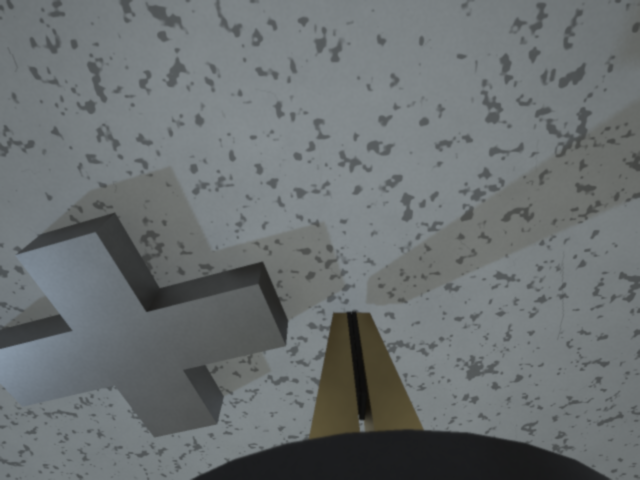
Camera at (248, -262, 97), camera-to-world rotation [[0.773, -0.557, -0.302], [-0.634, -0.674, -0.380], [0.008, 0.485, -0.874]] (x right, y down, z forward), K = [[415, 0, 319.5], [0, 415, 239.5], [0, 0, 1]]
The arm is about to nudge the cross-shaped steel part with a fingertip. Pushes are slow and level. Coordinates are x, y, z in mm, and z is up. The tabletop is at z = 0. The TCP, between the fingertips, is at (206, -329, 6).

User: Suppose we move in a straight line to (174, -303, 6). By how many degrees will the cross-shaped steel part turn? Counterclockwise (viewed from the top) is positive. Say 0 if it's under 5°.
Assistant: 0

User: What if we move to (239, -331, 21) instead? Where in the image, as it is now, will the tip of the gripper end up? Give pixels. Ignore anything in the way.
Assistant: (476, 303)

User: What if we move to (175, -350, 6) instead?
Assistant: (317, 409)
